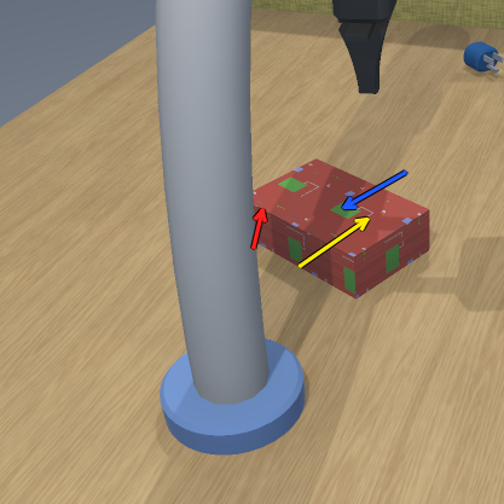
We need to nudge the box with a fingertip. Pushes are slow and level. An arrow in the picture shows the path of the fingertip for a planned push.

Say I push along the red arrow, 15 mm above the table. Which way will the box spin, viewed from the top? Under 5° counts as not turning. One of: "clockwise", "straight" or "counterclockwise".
clockwise
